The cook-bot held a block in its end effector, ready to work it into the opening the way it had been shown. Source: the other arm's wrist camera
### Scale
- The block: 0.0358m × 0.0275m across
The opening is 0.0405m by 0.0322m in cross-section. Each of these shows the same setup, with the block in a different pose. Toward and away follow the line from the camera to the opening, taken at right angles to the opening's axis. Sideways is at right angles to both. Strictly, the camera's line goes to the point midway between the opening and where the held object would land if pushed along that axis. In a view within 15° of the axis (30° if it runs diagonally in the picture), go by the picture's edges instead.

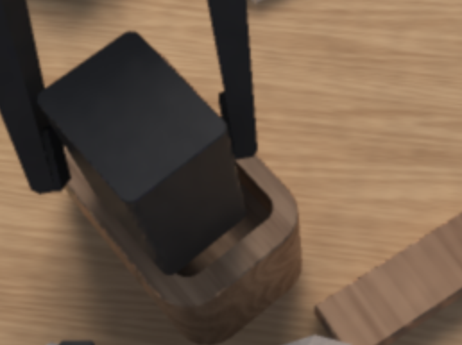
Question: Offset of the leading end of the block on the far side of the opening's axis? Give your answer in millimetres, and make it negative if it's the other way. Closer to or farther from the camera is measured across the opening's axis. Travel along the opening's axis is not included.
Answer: 0.0

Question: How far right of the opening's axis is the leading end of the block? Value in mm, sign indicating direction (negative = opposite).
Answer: -5.2

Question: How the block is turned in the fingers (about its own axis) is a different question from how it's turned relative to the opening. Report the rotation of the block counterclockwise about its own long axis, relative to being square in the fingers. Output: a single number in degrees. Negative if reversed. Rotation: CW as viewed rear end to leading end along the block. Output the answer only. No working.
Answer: 31

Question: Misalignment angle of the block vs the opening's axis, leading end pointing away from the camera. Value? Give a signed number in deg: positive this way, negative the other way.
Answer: 0

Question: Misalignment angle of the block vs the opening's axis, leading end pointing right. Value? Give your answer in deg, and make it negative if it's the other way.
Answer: 0
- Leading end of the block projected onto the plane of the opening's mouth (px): (168, 200)

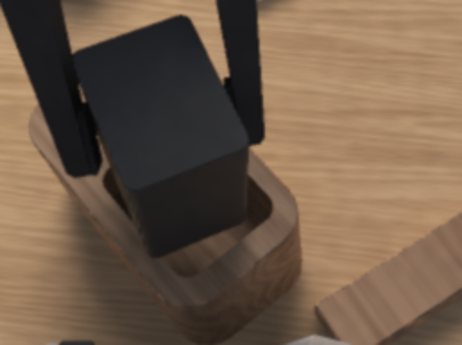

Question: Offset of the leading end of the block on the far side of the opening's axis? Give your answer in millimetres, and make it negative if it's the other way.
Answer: 1.7

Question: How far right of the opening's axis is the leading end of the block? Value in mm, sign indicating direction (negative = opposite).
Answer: -2.1

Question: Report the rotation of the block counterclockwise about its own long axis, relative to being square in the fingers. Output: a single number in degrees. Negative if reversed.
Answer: 14

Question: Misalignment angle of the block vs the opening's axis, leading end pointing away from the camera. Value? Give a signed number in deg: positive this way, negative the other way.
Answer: 5

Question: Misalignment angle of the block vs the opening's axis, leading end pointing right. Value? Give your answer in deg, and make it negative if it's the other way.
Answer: -4
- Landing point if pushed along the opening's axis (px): (177, 190)

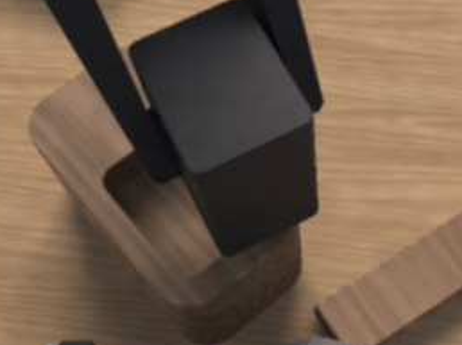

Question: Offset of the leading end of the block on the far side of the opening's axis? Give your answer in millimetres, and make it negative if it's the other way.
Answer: -5.6

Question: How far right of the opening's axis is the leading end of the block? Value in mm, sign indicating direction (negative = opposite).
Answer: 15.0

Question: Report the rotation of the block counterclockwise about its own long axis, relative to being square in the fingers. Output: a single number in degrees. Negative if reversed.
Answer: 0

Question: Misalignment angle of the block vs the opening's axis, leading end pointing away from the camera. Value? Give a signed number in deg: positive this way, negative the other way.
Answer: -1

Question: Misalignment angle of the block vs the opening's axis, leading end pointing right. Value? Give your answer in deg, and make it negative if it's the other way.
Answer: 1
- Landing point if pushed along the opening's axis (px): (246, 195)

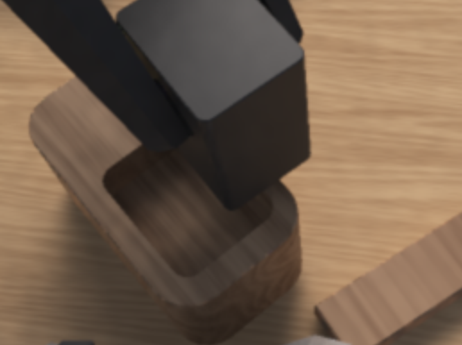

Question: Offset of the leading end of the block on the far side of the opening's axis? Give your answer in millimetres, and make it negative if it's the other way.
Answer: 8.8

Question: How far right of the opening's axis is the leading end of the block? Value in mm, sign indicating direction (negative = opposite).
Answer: 16.2

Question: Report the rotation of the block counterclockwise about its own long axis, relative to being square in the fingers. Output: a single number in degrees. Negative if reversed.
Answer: -13

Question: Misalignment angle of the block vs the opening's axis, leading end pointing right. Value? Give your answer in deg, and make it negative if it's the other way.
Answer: 1
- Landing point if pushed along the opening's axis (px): (236, 149)

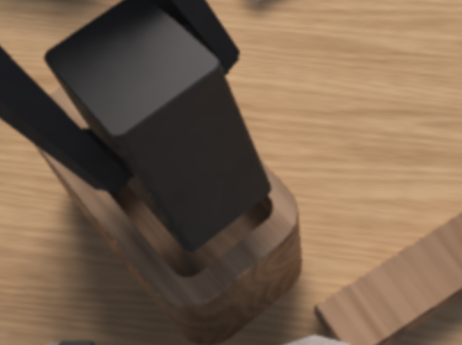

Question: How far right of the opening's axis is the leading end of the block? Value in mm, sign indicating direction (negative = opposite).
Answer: 3.1

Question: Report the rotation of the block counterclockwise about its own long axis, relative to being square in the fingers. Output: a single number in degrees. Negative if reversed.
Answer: -14

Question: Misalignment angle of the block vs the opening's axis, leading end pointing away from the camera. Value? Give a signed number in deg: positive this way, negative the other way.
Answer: -13

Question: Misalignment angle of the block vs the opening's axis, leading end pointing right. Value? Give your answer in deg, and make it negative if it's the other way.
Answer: 6
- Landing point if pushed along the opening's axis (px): (198, 192)

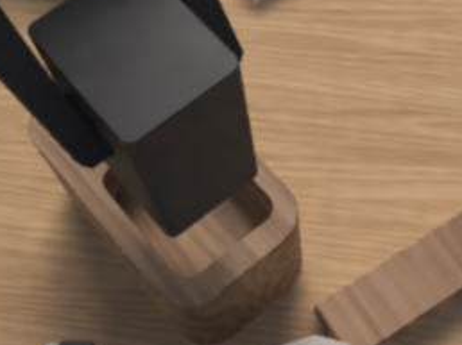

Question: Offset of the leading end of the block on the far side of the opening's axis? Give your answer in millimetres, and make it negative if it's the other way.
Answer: 0.0

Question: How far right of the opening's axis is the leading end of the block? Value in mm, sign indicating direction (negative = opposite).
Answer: 0.0

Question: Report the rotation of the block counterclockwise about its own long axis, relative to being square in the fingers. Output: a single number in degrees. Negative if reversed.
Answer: 0

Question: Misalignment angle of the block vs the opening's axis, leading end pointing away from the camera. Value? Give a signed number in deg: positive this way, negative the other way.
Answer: 0

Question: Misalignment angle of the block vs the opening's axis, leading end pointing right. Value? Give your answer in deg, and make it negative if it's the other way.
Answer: 0
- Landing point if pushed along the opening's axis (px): (186, 193)
